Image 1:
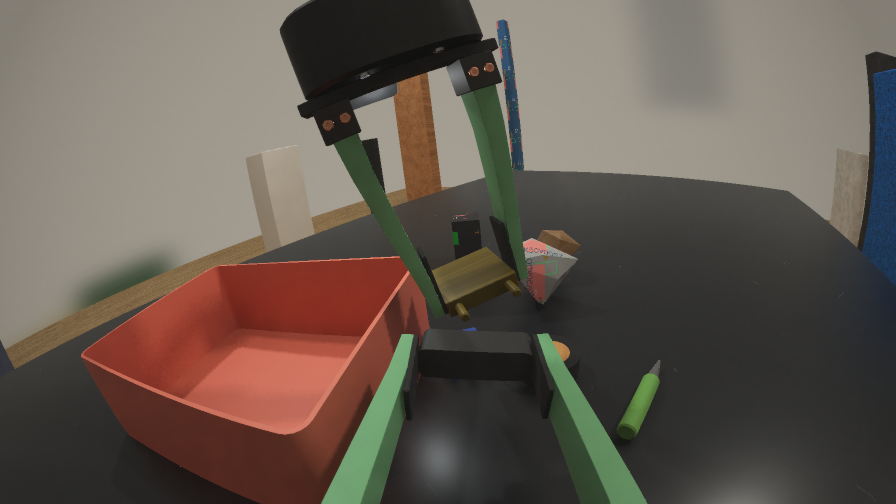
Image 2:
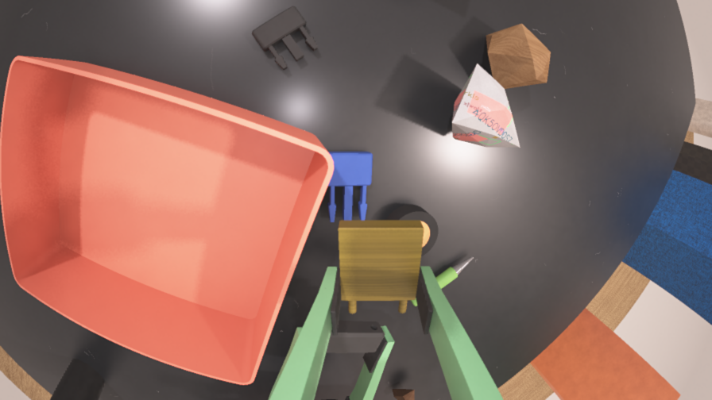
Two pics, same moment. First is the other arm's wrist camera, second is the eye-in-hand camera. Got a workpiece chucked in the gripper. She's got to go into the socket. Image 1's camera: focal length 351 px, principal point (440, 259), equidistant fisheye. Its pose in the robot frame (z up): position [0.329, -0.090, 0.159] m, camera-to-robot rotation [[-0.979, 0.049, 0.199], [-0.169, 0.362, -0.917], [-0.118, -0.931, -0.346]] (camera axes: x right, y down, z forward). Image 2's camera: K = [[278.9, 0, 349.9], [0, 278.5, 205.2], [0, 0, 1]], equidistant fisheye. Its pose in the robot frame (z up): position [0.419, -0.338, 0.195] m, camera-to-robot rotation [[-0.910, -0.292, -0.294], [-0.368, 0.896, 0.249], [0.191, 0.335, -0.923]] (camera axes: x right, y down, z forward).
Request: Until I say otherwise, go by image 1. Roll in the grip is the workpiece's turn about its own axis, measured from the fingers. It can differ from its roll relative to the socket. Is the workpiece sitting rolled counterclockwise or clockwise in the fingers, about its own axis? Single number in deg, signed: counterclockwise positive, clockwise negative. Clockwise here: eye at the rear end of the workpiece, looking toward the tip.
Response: 0

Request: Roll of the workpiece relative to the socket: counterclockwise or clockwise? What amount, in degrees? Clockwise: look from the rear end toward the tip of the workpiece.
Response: clockwise, 19°

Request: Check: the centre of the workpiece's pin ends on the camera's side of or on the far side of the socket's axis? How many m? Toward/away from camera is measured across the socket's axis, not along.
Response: camera's side, 0.0075 m

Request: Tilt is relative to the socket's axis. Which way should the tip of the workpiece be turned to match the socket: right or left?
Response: Left

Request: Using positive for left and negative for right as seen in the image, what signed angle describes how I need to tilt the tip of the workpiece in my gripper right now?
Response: 20°

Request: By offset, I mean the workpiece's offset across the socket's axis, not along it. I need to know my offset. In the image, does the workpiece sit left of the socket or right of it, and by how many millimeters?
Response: Right of it, 5.5 mm

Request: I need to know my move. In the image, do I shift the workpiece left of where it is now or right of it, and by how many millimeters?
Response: Left of it, 5.5 mm
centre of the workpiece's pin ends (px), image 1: (492, 305)
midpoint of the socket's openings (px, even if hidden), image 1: (480, 341)
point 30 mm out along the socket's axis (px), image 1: (481, 309)
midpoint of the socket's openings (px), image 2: (354, 327)
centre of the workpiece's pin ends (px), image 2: (377, 311)
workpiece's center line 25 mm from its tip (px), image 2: (379, 279)
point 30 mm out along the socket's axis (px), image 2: (370, 292)
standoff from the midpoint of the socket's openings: 0.0211 m
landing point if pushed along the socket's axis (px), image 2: (365, 335)
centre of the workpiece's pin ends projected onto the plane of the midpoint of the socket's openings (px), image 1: (492, 328)

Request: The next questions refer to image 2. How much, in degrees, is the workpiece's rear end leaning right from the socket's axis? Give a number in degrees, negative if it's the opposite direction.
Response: -17

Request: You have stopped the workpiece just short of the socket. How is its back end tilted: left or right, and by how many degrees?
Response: Left, 17°

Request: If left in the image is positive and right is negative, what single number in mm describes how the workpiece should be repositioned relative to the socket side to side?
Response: +8.7 mm
